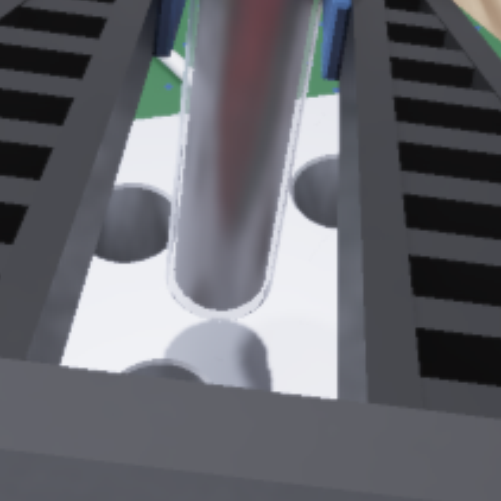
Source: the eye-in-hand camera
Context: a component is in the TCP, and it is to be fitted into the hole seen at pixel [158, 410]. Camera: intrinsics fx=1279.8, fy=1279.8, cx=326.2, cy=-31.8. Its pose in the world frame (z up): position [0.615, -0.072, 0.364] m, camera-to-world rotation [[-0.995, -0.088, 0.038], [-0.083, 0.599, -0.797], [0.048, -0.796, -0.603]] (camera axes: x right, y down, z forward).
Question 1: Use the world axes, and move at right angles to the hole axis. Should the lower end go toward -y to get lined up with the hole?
No
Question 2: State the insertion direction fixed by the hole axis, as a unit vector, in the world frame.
[0.00, 0.00, -1.00]
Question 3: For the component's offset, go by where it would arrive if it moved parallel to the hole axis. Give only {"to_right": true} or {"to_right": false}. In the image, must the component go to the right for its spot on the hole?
{"to_right": false}
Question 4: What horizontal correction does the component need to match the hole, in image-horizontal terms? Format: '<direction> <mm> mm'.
left 7.8 mm
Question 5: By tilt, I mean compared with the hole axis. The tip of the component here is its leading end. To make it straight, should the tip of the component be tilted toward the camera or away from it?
The tip should be tilted 3° toward the camera.
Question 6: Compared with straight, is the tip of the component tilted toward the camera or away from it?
The tip is tilted 3° away from the camera.
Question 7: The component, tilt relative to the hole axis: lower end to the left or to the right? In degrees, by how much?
Left, 5°
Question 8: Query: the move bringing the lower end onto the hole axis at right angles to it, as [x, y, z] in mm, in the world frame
[5.5, 12.3, 0.0]
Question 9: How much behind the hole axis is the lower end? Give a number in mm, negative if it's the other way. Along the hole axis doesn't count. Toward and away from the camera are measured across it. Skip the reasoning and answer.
11.1
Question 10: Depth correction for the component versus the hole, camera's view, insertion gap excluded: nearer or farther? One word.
nearer
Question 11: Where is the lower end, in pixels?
[218, 279]
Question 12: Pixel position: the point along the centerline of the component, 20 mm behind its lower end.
[233, 172]
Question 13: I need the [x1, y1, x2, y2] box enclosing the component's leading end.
[170, 240, 266, 321]
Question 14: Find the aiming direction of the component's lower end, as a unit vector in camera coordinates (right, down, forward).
[-0.14, 0.76, 0.63]
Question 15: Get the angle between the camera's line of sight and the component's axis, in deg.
36°
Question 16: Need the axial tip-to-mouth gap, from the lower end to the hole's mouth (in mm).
9.9 mm
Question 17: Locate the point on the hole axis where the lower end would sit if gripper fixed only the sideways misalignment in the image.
[155, 359]
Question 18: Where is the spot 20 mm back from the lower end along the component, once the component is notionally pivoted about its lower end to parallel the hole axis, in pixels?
[218, 165]
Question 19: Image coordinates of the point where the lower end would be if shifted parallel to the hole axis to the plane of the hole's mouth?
[219, 330]
